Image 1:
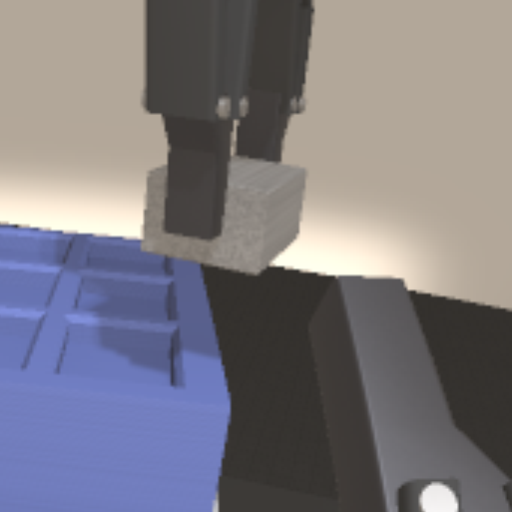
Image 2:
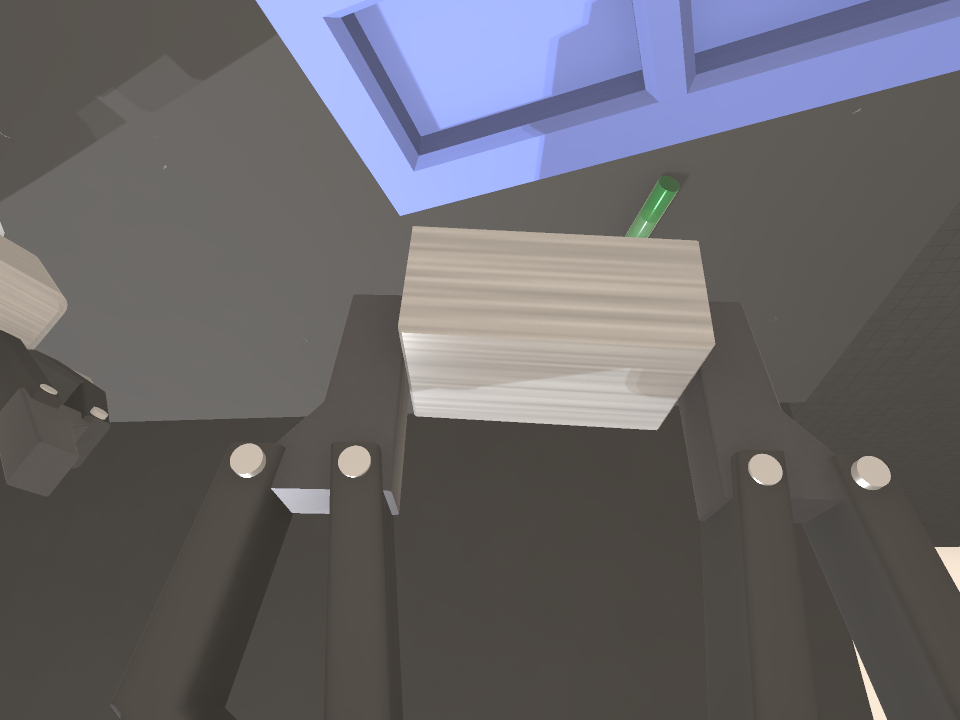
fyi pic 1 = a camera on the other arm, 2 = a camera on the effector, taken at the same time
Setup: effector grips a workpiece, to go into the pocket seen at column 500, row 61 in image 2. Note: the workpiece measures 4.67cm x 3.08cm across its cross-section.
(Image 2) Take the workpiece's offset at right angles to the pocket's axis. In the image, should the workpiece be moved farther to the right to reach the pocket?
No
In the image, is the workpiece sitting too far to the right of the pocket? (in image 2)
Yes
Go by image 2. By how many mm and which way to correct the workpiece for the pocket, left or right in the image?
7.3 mm left
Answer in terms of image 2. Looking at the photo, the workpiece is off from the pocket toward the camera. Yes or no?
No
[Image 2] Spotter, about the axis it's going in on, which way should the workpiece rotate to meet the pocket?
Counterclockwise
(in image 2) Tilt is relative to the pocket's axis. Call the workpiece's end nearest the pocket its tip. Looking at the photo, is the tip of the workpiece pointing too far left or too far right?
It's pointing too far right.
